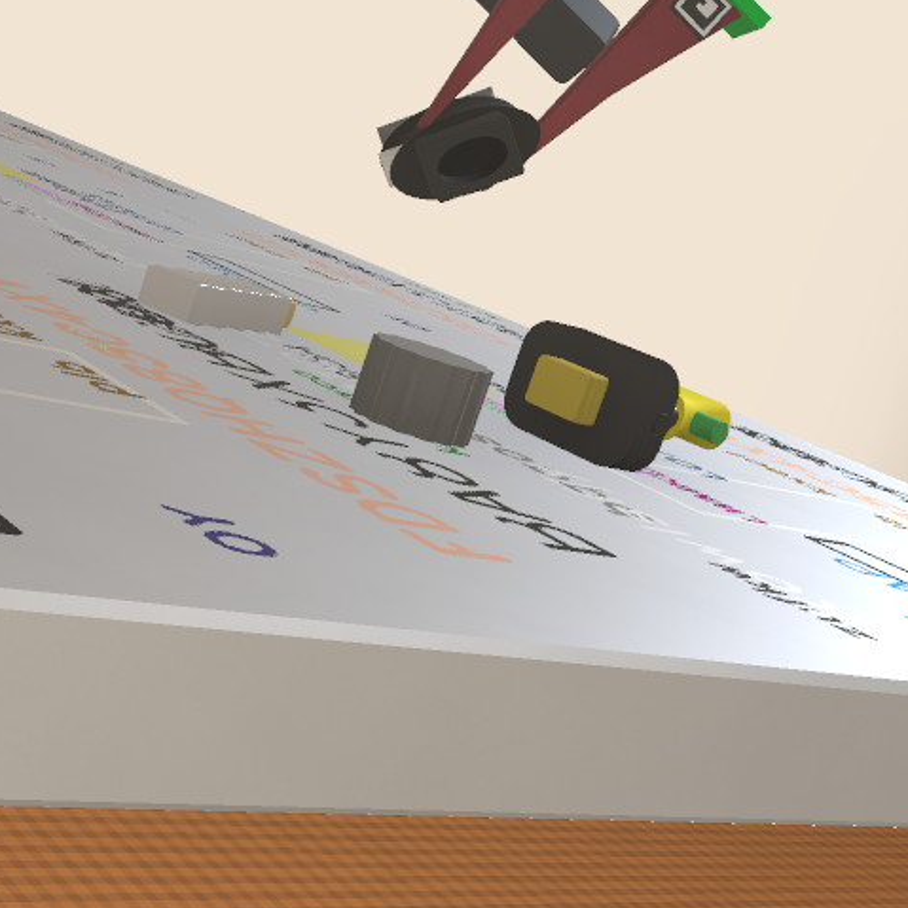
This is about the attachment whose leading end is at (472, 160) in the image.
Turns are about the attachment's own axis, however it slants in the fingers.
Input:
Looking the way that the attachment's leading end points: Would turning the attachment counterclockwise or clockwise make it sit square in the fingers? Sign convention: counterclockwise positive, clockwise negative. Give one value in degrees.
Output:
-26

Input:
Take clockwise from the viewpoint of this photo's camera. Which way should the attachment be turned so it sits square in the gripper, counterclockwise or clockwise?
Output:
Counterclockwise
